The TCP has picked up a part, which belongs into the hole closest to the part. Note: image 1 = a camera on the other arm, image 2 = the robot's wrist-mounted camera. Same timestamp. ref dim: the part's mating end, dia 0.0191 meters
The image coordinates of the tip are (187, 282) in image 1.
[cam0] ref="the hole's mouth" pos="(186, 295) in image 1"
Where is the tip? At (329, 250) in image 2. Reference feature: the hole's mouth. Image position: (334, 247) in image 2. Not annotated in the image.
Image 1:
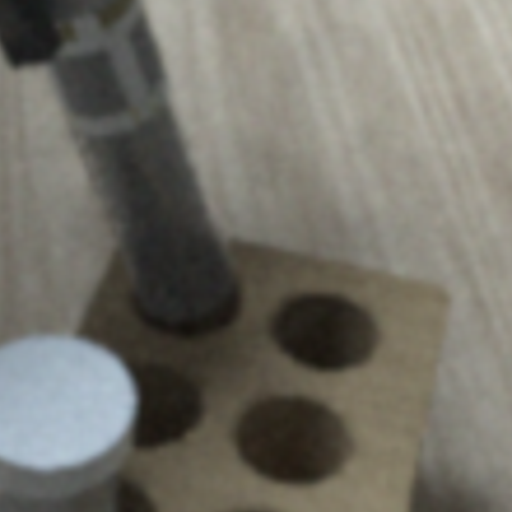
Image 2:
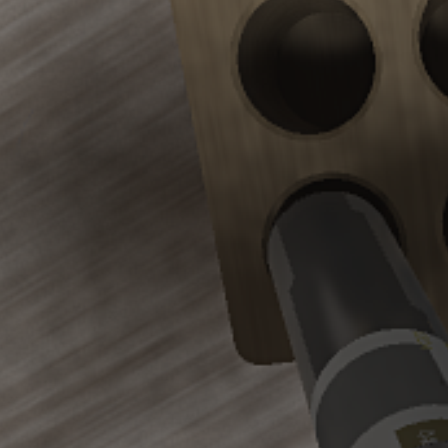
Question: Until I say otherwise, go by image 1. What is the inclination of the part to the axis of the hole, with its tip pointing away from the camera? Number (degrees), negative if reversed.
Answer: 7

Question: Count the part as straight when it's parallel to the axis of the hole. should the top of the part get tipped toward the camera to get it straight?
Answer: no

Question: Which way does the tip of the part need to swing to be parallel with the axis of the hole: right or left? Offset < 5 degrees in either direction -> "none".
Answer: left

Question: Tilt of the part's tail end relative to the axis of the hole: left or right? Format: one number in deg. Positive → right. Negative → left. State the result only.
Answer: -17

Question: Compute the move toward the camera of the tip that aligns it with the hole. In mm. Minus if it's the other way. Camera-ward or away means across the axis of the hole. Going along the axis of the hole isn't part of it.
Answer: 0.6

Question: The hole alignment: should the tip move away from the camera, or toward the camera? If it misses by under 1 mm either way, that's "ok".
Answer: ok
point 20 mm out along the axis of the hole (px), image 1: (193, 217)
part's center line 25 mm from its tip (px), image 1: (154, 197)
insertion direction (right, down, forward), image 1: [-0.09, 0.82, 0.57]
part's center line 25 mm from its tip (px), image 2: (355, 314)
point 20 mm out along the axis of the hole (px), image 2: (323, 263)
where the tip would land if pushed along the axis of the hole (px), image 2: (331, 248)
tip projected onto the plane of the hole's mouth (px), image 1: (186, 293)
